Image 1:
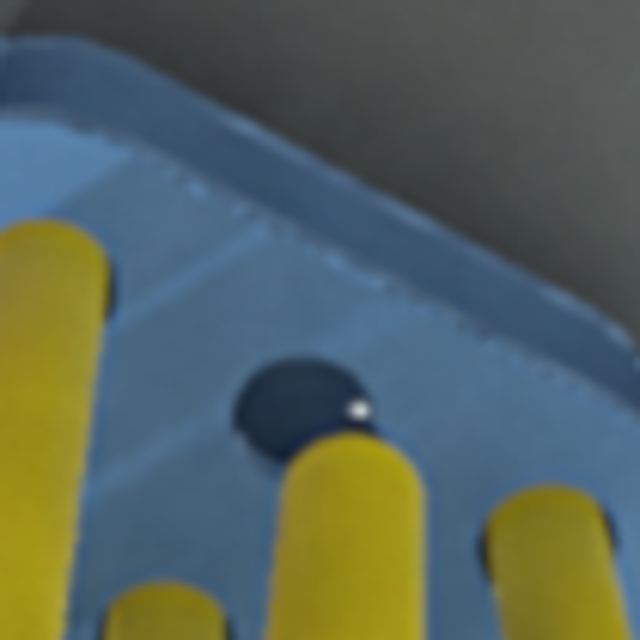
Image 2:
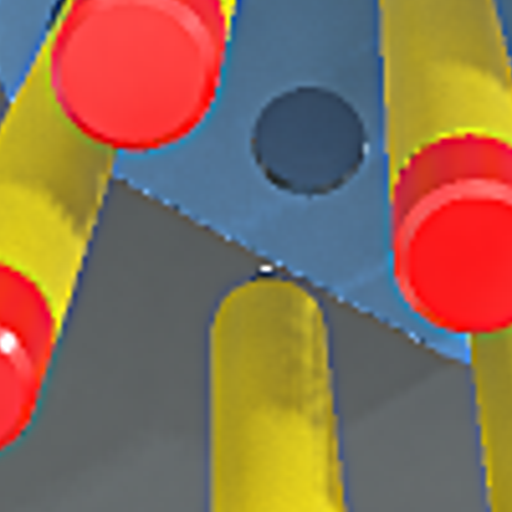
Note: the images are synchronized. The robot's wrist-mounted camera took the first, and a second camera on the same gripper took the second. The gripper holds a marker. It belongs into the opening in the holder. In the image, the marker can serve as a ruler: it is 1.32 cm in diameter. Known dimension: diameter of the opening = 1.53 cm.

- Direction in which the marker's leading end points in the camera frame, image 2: [-0.04, -0.37, 0.93]
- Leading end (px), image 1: [357, 410]
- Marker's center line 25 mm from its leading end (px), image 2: [269, 346]
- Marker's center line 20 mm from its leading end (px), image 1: [352, 500]
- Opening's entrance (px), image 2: [309, 142]
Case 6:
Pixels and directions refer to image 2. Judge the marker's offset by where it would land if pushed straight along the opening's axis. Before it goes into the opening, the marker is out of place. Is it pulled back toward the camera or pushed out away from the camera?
Pushed out
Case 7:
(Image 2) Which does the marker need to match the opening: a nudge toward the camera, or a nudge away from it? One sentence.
It needs a nudge toward the camera.
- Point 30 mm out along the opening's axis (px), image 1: [306, 550]
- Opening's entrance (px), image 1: [302, 421]
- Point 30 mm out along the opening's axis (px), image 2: [304, 215]
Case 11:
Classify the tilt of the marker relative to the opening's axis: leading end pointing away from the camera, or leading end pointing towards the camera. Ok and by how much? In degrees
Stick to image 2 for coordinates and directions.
0 deg
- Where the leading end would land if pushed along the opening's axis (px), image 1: [351, 328]
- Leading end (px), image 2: [265, 271]
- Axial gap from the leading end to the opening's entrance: 21 mm
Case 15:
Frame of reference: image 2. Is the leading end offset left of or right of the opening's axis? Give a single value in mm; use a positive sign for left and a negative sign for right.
4
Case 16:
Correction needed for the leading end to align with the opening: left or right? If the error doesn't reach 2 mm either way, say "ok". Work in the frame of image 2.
Right
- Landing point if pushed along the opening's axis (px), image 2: [271, 217]
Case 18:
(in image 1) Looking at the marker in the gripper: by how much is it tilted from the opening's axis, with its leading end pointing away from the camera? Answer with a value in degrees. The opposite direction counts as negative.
0
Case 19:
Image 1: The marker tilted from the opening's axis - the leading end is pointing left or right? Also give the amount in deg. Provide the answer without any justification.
3 deg right
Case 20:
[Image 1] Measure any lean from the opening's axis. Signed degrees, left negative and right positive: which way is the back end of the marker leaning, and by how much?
-3°
